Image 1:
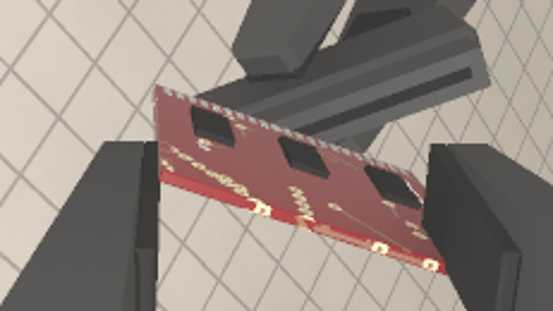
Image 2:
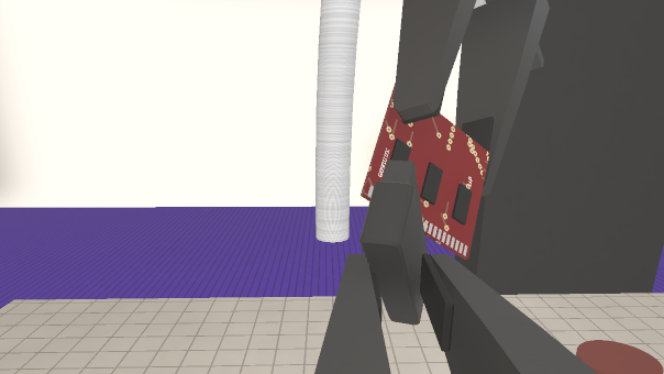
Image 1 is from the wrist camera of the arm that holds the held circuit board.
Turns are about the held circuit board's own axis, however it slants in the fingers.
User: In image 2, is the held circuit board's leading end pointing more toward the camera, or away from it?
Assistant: Toward
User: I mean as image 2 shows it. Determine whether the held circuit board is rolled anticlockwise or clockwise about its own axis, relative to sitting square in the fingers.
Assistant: Anticlockwise
